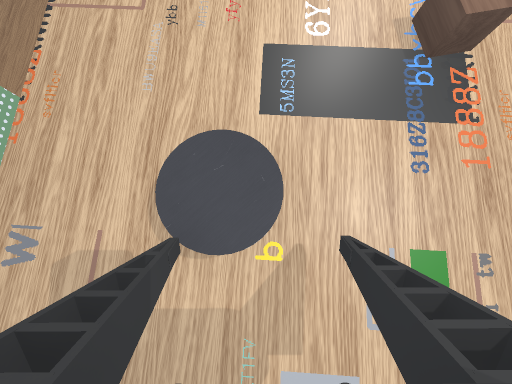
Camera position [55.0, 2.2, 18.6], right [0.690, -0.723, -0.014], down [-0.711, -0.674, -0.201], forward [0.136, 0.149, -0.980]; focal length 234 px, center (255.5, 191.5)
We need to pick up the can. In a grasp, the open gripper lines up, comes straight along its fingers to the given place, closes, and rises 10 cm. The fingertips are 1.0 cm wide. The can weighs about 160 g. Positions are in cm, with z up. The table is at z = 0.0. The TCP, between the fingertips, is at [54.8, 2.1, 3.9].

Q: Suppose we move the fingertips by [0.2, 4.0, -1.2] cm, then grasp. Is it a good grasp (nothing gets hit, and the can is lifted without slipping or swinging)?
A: Yes.

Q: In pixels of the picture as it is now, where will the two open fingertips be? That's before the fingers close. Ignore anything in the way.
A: [148, 200] and [290, 199]

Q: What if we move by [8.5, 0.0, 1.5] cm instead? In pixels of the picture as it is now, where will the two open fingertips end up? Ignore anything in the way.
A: [275, 140] and [440, 137]

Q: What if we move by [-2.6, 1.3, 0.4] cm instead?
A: [130, 261] and [295, 259]

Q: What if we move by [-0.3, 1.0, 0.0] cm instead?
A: [166, 236] and [324, 234]

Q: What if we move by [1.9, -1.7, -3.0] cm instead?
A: [227, 240] and [360, 239]

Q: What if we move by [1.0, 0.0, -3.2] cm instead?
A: [203, 233] and [334, 232]
